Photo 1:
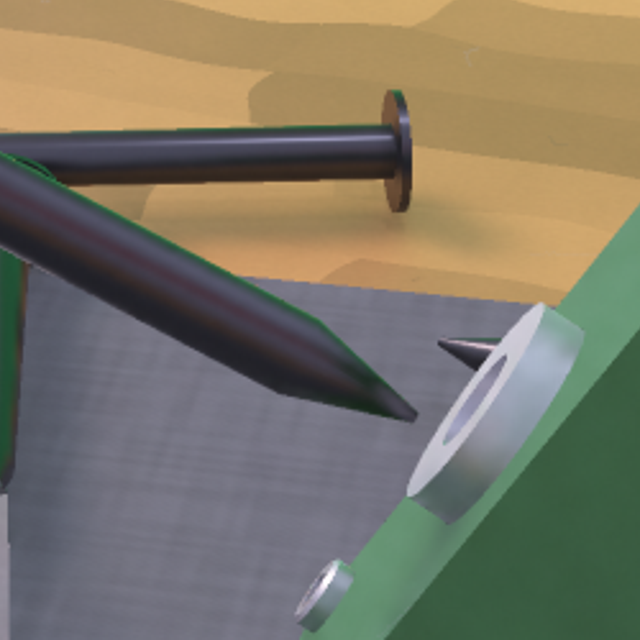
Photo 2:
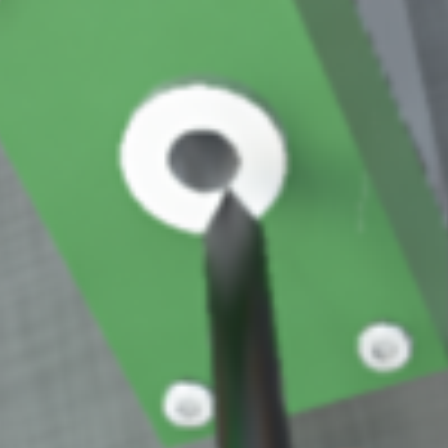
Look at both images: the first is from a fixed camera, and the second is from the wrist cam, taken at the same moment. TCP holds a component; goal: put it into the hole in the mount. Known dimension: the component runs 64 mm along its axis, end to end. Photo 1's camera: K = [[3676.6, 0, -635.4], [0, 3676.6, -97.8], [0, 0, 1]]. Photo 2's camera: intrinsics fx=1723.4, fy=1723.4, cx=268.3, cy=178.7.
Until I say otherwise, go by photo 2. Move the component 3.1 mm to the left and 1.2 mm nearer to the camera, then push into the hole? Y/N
No. Swing the component's tail end 8 degrees to the left, pivoting on its tip. Then make that move, and slide it straight in.
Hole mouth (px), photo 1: (475, 399)
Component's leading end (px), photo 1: (415, 417)
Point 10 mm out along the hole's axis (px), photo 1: (348, 314)
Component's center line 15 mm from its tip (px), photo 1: (216, 313)
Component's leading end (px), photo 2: (229, 190)
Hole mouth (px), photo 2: (203, 161)
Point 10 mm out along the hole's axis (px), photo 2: (191, 211)
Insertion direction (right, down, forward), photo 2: [0.08, -0.48, 0.87]
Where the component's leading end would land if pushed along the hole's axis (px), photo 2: (231, 178)
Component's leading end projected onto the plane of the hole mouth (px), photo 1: (448, 439)
